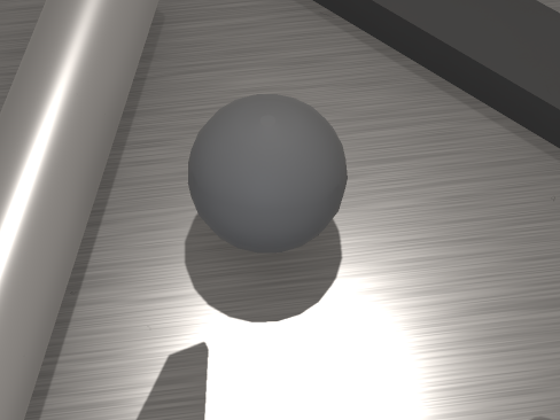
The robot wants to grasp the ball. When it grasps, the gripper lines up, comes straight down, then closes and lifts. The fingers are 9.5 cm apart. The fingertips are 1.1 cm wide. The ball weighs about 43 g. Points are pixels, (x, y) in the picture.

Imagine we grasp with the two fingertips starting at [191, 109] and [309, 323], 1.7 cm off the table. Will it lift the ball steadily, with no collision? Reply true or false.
true
